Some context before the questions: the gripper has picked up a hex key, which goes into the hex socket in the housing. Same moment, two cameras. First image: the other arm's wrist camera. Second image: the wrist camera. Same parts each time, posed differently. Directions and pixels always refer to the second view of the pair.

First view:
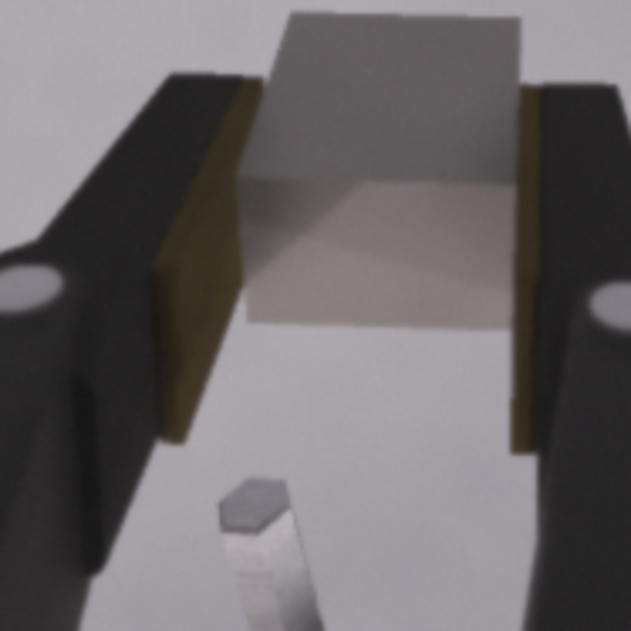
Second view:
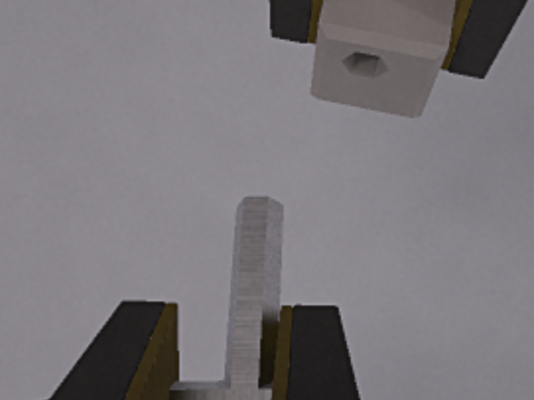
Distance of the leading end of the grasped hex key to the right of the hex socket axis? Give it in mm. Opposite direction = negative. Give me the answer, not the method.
-12

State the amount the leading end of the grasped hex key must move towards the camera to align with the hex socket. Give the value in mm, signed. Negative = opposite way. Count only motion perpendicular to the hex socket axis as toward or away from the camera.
1

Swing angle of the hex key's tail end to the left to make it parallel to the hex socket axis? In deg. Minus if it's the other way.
10

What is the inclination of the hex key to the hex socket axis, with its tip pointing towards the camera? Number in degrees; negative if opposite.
-4

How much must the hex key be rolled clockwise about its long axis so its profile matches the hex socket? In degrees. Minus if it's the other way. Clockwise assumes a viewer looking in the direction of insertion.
12

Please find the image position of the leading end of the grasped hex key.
(260, 203)

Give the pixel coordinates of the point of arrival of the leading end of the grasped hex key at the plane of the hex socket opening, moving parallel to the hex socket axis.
(296, 53)

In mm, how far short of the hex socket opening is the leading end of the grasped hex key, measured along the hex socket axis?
28 mm

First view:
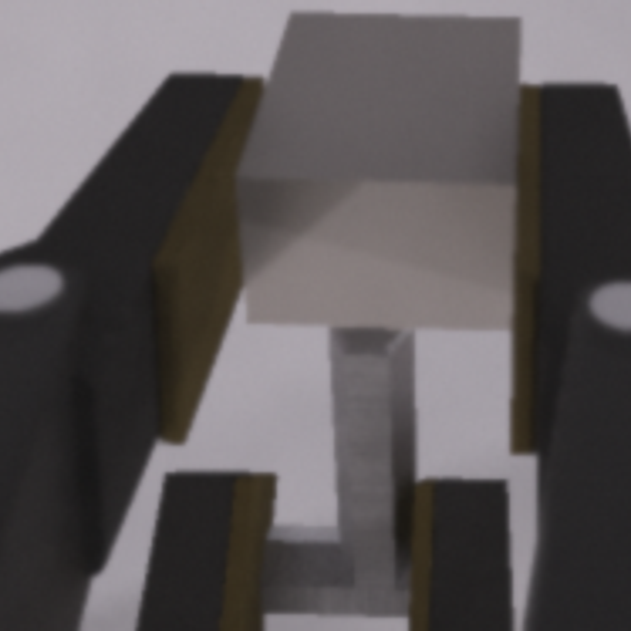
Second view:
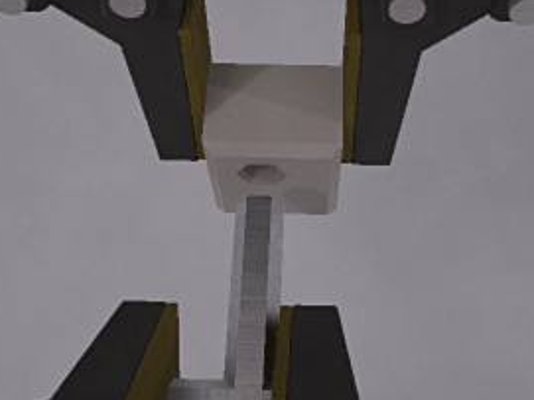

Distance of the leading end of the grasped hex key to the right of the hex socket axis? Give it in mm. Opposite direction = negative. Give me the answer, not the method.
0

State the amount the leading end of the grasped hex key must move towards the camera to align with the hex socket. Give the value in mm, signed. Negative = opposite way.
0

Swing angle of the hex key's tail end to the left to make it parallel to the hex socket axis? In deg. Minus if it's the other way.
0

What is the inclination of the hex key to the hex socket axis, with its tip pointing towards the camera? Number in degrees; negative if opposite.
0

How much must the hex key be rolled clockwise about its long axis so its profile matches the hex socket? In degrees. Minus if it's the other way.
0

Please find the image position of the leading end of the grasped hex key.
(260, 203)

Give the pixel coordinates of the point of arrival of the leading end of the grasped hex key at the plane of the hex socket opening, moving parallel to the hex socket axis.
(262, 174)

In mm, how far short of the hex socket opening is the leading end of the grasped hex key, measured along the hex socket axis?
5 mm

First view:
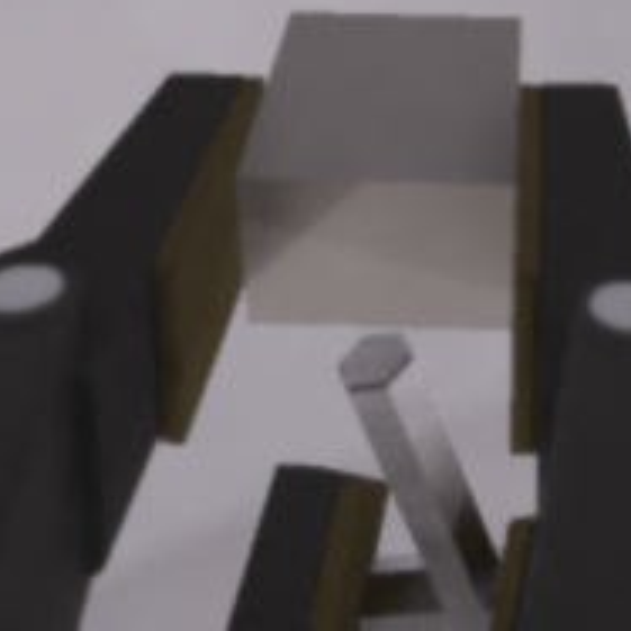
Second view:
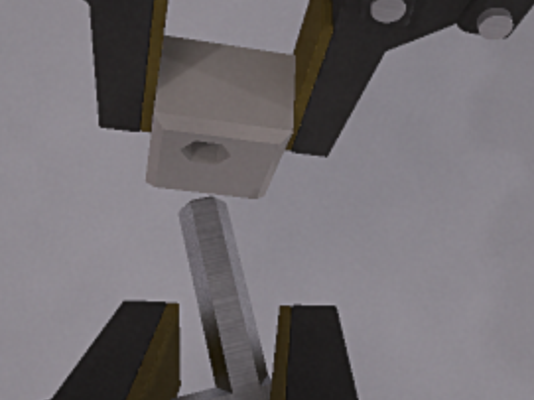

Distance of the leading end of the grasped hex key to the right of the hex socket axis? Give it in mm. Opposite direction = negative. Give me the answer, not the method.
0

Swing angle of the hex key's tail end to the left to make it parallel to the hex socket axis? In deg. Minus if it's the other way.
17

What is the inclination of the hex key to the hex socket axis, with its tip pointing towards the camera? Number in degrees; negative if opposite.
2

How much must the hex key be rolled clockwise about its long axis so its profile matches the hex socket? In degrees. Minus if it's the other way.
6

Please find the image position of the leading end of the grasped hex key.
(201, 205)

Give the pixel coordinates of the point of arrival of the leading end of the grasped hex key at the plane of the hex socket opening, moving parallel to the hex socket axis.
(206, 153)

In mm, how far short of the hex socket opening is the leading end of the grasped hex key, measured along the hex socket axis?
9 mm

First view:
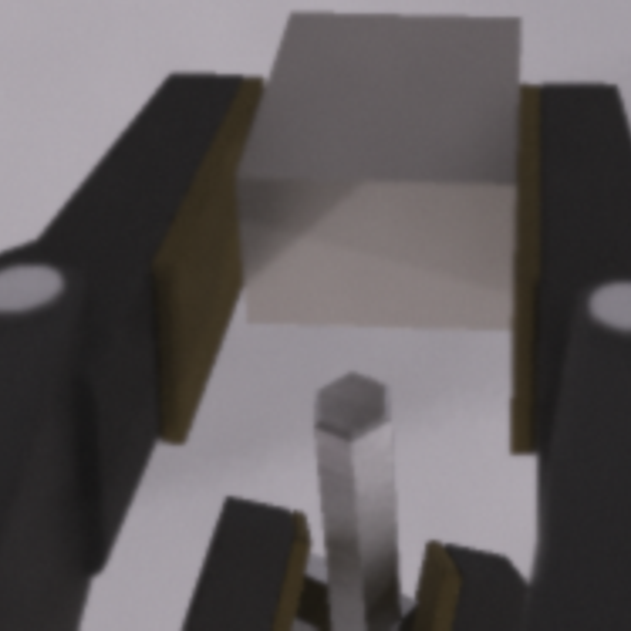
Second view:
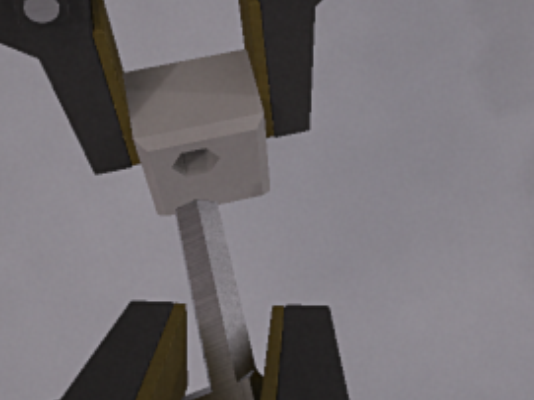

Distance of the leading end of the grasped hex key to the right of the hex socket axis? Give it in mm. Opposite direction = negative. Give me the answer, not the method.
-1

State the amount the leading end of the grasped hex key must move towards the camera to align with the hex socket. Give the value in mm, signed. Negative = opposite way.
-3

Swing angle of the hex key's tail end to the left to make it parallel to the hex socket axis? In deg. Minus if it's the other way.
1

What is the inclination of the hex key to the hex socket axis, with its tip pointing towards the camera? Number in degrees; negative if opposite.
3

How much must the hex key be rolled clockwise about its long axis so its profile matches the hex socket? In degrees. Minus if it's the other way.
23

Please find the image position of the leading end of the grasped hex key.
(195, 209)

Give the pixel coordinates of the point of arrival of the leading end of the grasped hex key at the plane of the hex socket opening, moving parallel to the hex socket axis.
(184, 153)

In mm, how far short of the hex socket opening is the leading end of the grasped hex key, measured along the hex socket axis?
11 mm
